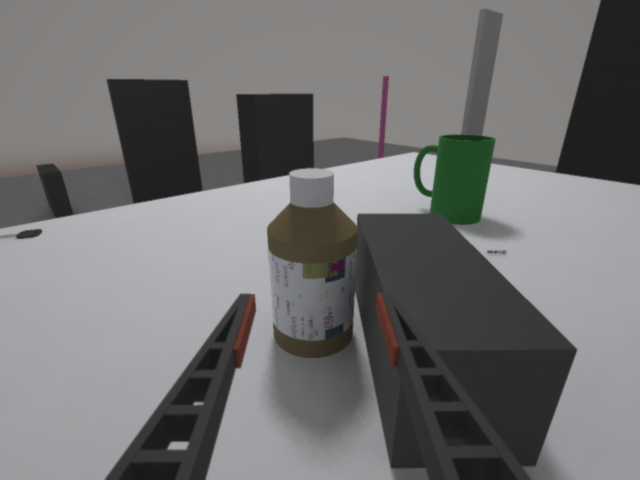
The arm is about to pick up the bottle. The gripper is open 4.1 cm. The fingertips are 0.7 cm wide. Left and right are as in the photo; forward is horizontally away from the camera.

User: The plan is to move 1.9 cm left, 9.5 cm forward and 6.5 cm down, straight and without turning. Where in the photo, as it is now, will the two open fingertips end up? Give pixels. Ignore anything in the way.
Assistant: (258, 306) and (320, 305)

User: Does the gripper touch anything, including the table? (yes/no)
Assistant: yes

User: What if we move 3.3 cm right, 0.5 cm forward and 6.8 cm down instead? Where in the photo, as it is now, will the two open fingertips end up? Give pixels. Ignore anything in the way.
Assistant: (346, 430) and (441, 428)

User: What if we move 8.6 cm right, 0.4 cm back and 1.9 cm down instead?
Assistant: (503, 353) and (619, 352)

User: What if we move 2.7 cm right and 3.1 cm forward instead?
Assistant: (331, 261) and (429, 260)

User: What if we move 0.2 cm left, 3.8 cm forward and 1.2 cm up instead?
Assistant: (263, 229) and (359, 228)
